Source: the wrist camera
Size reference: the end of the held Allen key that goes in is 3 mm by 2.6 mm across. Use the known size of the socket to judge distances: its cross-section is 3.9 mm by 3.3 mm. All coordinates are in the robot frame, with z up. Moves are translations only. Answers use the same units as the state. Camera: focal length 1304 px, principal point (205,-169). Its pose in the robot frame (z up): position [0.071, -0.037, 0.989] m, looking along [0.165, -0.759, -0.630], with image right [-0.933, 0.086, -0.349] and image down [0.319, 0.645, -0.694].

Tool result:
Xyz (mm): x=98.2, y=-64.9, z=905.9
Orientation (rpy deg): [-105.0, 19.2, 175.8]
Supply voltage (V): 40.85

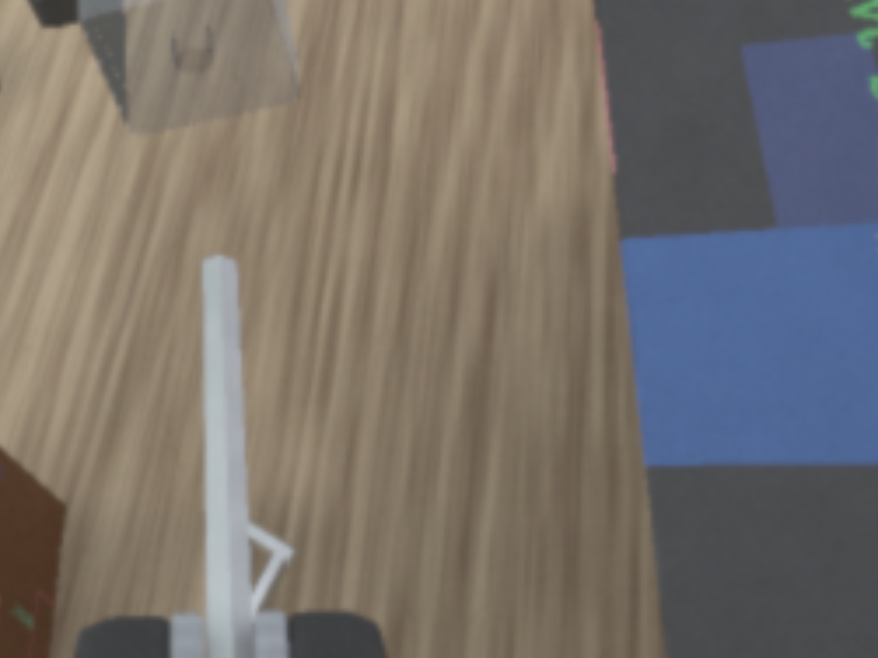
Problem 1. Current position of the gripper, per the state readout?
x=98.2, y=-64.9, z=905.9

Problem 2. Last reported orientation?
[-105.0, 19.2, 175.8]

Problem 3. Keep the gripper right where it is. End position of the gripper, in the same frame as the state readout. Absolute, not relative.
x=98.2, y=-64.9, z=905.9
